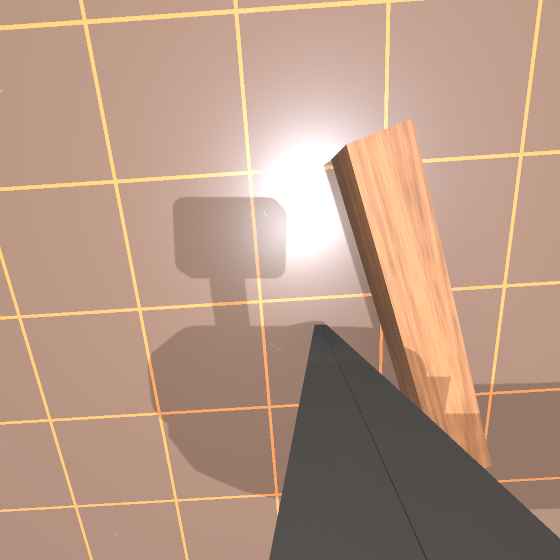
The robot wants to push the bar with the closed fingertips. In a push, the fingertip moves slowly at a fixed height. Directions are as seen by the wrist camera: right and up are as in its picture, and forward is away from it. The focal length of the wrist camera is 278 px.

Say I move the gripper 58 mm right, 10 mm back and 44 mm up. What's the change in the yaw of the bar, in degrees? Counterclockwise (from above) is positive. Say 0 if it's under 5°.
-32

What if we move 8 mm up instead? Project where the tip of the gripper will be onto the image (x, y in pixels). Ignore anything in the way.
[319, 319]

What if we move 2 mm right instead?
[323, 336]
